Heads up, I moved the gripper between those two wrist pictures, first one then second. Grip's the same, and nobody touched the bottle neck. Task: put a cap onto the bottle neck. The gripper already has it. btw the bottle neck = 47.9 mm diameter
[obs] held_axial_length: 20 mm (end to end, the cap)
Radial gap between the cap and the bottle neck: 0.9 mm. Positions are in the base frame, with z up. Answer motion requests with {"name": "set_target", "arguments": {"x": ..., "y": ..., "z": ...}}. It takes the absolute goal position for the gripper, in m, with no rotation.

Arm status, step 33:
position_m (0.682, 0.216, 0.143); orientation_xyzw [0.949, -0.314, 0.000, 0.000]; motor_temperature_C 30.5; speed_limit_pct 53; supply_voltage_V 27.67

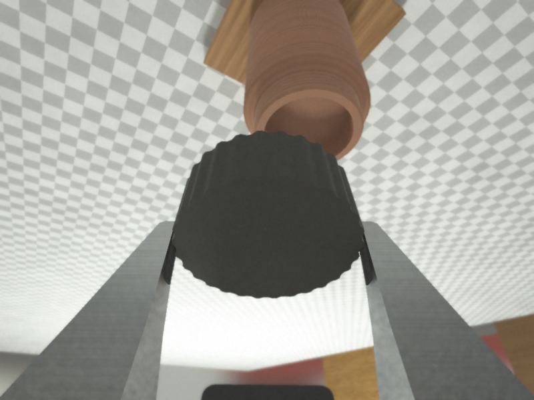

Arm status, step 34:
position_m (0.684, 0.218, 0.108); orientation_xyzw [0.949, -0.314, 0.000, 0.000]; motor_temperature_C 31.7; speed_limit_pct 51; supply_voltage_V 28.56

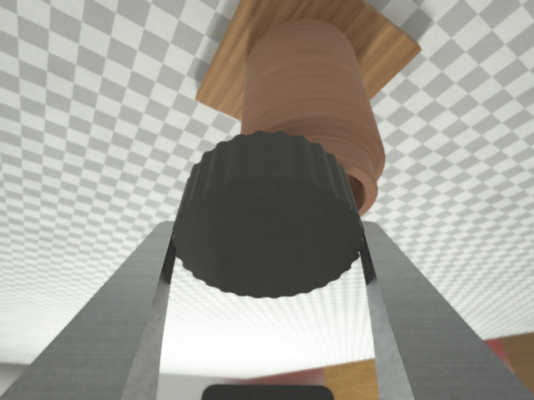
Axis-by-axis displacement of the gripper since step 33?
(0.002, 0.002, -0.035)
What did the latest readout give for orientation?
[0.949, -0.314, 0.000, 0.000]
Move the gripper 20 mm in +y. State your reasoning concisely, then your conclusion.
Now at (0.684, 0.218, 0.108)
Move by (0.000, 0.020, 0.000)
x: 0.684 + 0.000 = 0.684
y: 0.218 + 0.020 = 0.238
z: 0.108 + 0.000 = 0.108
Answer: {"name": "set_target", "arguments": {"x": 0.684, "y": 0.238, "z": 0.108}}
